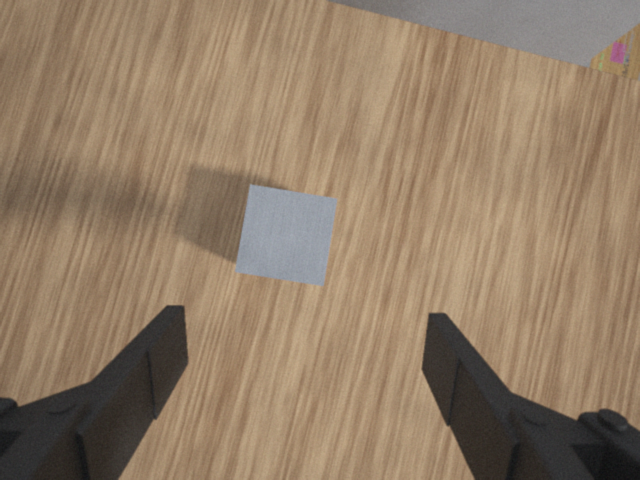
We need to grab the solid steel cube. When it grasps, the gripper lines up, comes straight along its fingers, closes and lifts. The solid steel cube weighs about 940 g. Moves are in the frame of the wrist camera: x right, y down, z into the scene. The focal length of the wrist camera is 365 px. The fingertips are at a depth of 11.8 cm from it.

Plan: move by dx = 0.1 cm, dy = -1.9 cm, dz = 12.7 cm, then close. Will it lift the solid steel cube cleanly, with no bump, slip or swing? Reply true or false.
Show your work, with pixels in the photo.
Open fingertips: (257, 257) and (372, 261)
Their height above the table: 0.7 cm
Way in: a finger hits the solid steel cube at (245, 273).
Answer: false

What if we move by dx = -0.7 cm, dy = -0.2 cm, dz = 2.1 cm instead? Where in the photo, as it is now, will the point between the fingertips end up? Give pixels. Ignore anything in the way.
(291, 319)
